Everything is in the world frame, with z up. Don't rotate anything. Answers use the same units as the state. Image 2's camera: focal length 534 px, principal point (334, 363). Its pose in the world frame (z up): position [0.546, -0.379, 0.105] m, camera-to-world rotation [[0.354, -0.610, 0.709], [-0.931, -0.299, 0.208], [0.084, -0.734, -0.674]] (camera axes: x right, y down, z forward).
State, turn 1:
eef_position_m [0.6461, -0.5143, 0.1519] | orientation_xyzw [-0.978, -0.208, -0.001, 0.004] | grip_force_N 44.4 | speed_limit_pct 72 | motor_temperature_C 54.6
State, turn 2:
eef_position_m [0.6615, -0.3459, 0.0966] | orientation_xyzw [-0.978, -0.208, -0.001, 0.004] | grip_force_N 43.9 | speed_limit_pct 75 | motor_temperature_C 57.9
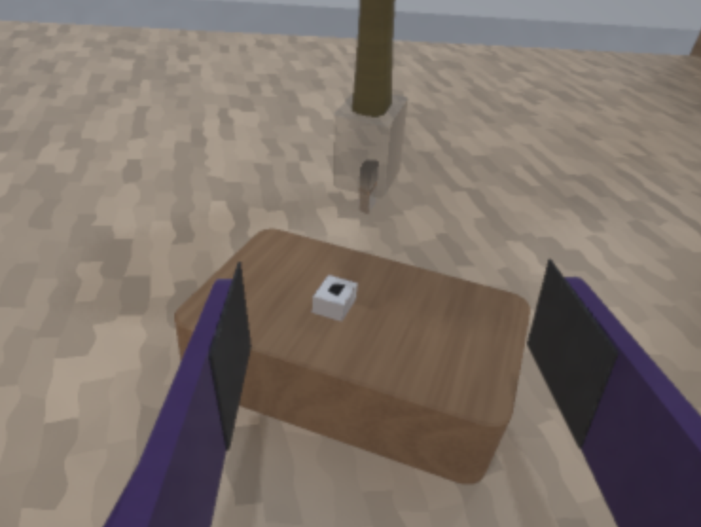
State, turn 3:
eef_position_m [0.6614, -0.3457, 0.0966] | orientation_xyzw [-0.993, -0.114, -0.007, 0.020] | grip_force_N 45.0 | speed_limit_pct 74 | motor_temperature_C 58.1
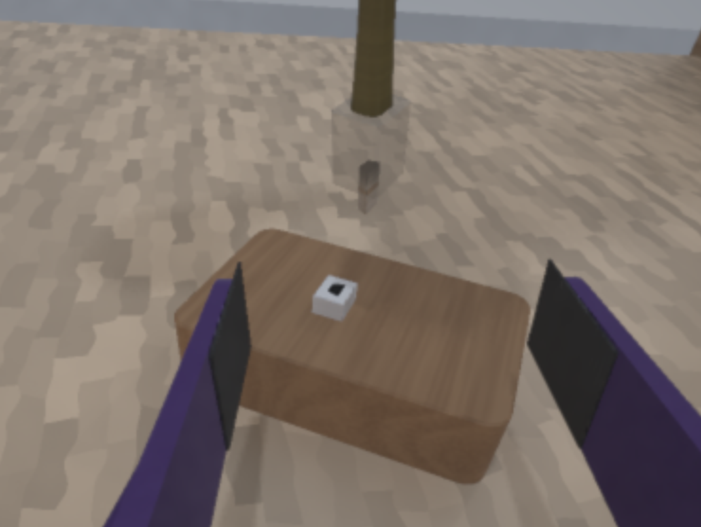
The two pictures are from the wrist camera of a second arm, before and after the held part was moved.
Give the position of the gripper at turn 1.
[0.6461, -0.5143, 0.1519]
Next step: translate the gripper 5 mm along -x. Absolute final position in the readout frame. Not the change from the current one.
[0.6564, -0.3457, 0.0966]
